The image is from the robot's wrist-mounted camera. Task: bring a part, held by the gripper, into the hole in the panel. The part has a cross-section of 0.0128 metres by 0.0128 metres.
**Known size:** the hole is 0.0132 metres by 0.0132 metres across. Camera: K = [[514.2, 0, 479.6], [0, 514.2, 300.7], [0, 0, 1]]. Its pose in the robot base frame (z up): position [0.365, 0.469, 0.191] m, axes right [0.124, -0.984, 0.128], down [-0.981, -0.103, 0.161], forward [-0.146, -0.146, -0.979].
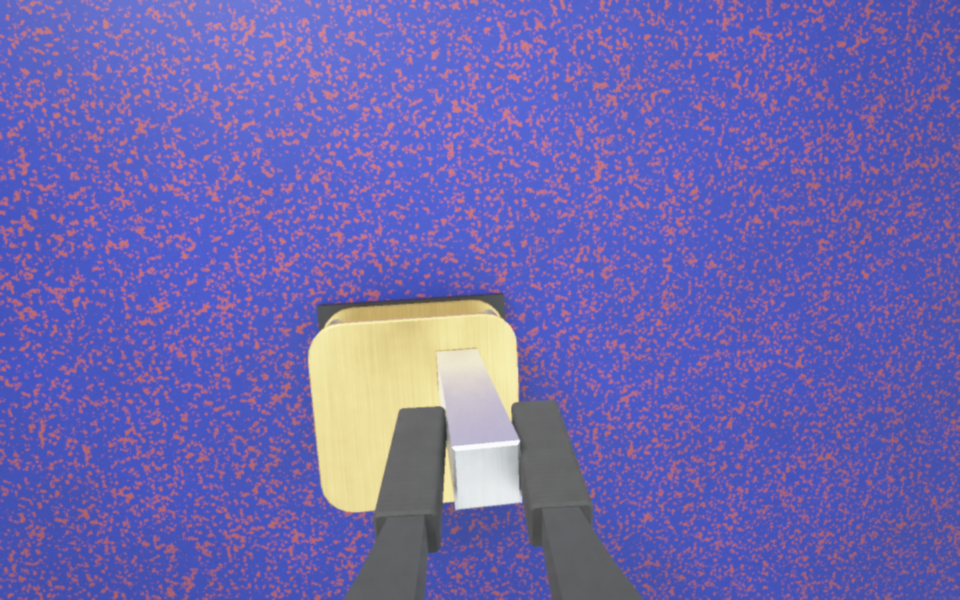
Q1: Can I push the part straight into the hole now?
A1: Yes. It's lined up and straight, so guide it straight in.
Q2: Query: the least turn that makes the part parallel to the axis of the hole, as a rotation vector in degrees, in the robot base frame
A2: [0, 0, 0]
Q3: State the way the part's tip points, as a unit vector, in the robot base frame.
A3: [0.00, 0.00, -1.00]
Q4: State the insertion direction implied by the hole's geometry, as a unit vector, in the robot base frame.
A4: [0.00, 0.00, -1.00]
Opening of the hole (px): [457, 369]
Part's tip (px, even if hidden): [457, 369]
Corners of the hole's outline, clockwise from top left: [435, 350], [477, 347], [479, 387], [438, 390]
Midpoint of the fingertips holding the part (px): [478, 420]
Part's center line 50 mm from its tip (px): [476, 434]
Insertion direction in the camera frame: [-0.13, -0.16, 0.98]
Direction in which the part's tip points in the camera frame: [-0.12, -0.16, 0.98]
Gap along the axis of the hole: 0.2 mm
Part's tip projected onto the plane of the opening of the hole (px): [457, 368]
